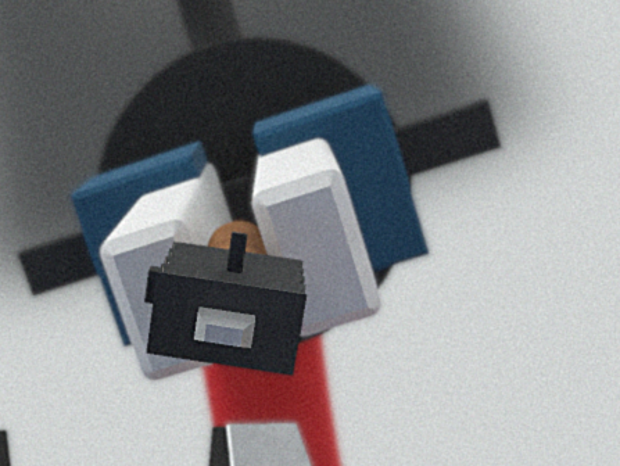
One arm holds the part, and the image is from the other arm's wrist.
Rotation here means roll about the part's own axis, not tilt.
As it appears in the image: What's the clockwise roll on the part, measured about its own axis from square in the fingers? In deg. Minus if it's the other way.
26
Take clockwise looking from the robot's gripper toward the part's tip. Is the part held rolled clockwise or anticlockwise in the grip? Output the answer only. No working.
anticlockwise
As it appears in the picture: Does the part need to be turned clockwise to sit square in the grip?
no
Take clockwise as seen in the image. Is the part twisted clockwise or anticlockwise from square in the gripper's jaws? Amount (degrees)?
26° clockwise
